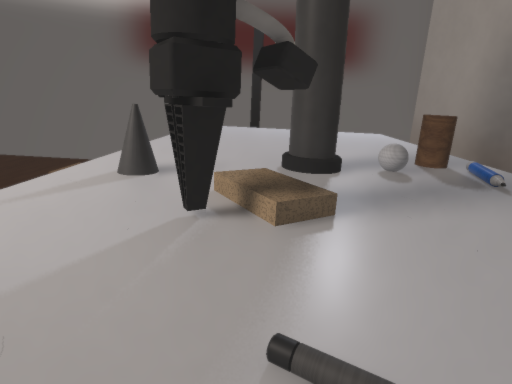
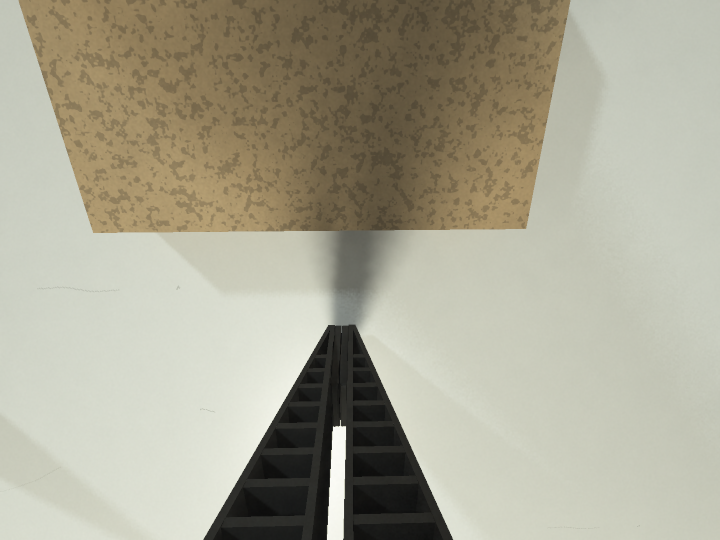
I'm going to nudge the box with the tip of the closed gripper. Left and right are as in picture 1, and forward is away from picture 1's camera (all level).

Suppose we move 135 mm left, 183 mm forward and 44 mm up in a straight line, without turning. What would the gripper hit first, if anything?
The plastic cone
